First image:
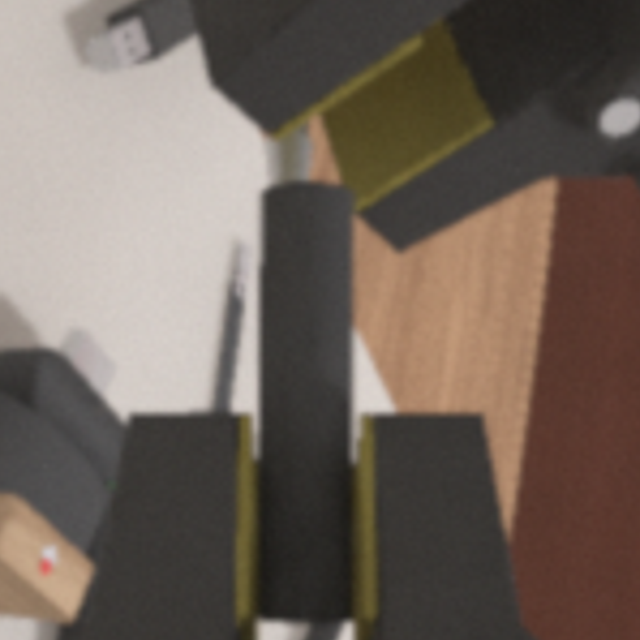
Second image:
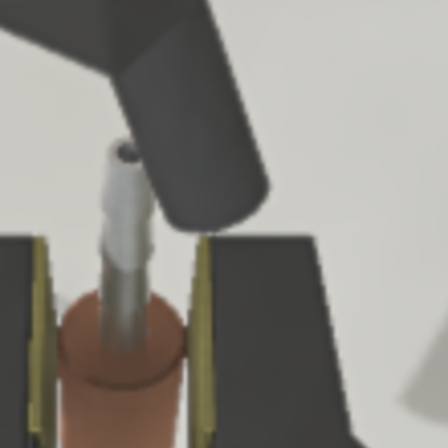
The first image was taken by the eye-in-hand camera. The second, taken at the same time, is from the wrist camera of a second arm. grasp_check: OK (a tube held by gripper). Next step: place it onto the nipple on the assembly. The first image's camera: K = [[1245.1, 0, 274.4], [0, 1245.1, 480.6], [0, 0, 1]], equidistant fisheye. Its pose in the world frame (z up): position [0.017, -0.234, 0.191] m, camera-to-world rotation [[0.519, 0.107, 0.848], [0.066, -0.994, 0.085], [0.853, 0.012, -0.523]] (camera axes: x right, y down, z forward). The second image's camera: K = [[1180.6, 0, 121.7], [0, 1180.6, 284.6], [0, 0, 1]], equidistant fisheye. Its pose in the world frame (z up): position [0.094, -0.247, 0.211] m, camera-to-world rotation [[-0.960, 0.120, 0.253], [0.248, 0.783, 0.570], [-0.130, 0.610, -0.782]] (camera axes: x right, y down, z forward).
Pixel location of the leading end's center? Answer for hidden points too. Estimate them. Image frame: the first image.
(307, 192)
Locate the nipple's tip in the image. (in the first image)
(287, 239)
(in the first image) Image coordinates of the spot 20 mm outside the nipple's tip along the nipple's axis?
(285, 416)
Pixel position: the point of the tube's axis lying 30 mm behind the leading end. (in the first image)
(306, 525)
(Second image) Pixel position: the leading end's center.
(217, 202)
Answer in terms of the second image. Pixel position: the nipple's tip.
(130, 153)
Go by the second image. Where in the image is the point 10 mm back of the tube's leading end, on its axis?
(178, 93)
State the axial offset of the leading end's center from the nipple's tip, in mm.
1.9 mm
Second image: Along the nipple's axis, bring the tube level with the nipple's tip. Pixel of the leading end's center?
(215, 218)
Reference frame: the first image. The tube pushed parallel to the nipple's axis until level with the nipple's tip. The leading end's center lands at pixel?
(307, 176)
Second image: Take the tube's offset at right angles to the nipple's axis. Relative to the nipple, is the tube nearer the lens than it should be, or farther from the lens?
Nearer
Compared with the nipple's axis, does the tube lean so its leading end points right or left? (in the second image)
right
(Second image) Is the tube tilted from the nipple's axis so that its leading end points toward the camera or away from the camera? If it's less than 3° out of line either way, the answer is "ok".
toward
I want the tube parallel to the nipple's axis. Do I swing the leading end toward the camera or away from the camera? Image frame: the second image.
away
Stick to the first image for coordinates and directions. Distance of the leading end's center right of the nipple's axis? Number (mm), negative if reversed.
1.8
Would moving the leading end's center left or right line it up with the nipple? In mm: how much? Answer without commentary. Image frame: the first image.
left, 1.8 mm
